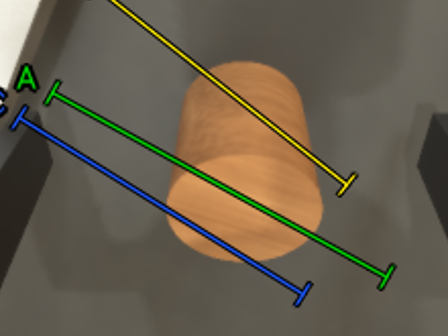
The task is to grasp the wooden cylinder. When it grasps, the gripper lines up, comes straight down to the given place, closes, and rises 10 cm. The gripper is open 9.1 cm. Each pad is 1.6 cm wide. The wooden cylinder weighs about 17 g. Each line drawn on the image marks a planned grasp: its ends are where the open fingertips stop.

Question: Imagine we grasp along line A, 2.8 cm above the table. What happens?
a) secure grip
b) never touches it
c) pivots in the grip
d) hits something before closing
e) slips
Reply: a
